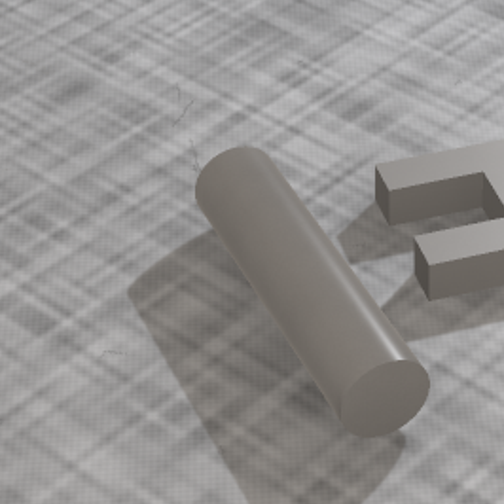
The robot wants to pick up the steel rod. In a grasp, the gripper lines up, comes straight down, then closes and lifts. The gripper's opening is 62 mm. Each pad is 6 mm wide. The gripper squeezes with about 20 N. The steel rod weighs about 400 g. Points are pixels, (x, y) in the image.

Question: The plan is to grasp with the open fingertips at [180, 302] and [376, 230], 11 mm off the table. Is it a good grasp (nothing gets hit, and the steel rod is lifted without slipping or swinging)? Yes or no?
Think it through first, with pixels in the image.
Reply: Way in: clear.
The fingers overlap it by 15 mm from their tips.
Width at the pads: 24 mm
Once gripped, the pads press on it head-on.
Weight: about 400 g
Center of mass: [305, 284], 13 mm horizontally from the middle of where it's gripped
The pads can hold that.
Answer: Yes
